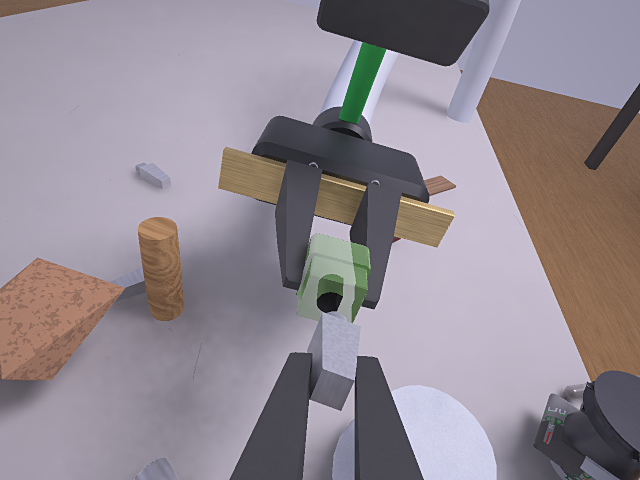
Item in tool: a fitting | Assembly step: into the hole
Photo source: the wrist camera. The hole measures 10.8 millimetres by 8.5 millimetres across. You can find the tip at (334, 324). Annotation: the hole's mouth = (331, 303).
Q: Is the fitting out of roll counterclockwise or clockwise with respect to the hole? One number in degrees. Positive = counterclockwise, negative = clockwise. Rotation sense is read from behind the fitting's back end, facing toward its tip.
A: -4
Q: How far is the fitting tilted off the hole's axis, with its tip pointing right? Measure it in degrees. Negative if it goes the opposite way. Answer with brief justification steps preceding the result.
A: Tip at (334, 324)
30 mm back along its center line: (332, 372)
If it were straight, that would be at (330, 404)
The difference has a component of 0.3 px right
At about 3.68 px/mm, that's 0.3 / 3.68 = 0.1 mm
Its back end leans asin(0.1 / 30) = 0° that way
Final answer: 0
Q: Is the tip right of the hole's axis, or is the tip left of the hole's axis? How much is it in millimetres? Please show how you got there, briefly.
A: Tip at (334, 324), hole at (331, 303)
Gap along the axis ≈ 9.4 mm
Pushed straight in, it lands at (334, 305)
Its miss has a component of 3.9 px right
Scale that way ≈ 2.76 px/mm
Offset = 3.9 / 2.76 = 1.4 mm
Final answer: 1.4 mm right
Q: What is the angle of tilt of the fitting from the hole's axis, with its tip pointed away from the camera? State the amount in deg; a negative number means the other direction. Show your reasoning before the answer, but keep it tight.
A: If it were straight, the fitting would be seen about 46° from end-on
It's seen about 25° from end-on
Its back end leans 46 - 25 = 21° towards the camera, so its tip points away from the camera
Final answer: 21
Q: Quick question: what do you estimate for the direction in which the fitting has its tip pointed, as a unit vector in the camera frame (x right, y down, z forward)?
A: [0.05, -0.21, 0.98]
